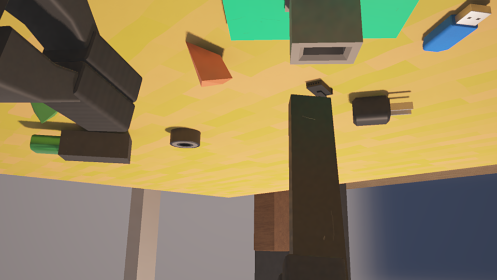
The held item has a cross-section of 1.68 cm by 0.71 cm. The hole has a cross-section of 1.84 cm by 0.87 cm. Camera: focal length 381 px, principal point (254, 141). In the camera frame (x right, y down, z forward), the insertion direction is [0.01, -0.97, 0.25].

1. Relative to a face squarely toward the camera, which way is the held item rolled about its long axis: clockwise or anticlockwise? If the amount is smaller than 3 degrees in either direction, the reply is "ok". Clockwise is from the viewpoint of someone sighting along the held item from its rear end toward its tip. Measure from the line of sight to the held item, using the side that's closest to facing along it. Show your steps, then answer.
Across its tip, its midline runs from (290, 99) to (328, 102)
Square to the camera, that would run from (290, 101) to (328, 99)
So it's rolled about 13° clockwise
Answer: clockwise
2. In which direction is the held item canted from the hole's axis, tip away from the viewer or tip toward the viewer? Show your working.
If it were straight, the held item would be seen about 69° from end-on
It's seen about 48° from end-on
Its rear end leans 69 - 48 = 21° toward the viewer, so its tip points away from the viewer
Answer: away
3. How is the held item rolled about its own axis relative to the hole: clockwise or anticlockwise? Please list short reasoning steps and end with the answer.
Across its tip, its midline runs from (290, 99) to (328, 102)
Matched to the hole, that would run from (290, 100) to (328, 100)
So it's rolled about 6° clockwise
Answer: clockwise
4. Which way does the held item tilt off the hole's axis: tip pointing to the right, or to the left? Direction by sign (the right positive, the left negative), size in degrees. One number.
-1
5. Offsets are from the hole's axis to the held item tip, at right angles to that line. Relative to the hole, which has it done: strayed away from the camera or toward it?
toward
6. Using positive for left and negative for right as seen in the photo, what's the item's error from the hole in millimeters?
+7.1 mm
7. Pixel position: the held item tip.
(309, 100)
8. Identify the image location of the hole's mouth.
(324, 54)
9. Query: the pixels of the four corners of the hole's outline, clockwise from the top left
(304, 49), (347, 49), (343, 58), (302, 58)
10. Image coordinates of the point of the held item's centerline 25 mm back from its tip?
(311, 149)
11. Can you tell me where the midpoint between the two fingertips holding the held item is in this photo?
(307, 270)
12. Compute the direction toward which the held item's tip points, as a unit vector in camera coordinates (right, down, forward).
[0.05, -0.81, 0.58]
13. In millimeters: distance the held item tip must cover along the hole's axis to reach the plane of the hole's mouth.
23.5 mm
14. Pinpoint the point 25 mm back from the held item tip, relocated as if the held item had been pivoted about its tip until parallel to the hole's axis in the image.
(310, 158)
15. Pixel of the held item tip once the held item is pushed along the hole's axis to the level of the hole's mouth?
(307, 50)
